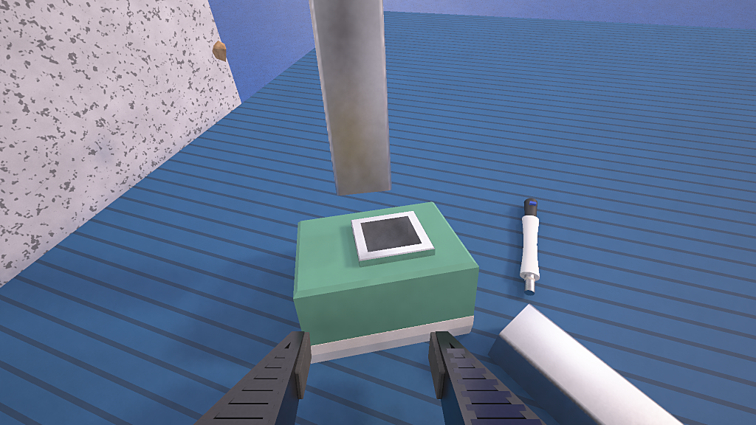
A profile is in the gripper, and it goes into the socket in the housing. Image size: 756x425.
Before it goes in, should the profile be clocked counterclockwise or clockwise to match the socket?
counterclockwise

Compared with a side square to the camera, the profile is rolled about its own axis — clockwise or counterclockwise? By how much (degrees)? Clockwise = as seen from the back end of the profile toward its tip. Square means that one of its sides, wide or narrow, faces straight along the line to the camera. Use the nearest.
Counterclockwise, 1°

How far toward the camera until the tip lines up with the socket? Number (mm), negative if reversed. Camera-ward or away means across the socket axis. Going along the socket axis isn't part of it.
+2.4

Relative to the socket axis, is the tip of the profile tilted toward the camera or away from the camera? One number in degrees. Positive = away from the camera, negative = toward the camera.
0
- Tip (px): [362, 181]
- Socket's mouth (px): [389, 232]
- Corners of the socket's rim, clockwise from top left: [360, 222], [407, 215], [422, 243], [367, 252]
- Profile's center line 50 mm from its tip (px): [348, 32]
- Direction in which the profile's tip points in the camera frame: [0.07, 0.87, 0.49]
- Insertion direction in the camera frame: [0.07, 0.87, 0.49]

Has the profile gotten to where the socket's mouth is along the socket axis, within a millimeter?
No
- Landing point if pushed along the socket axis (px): [367, 231]
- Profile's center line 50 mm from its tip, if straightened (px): [348, 32]
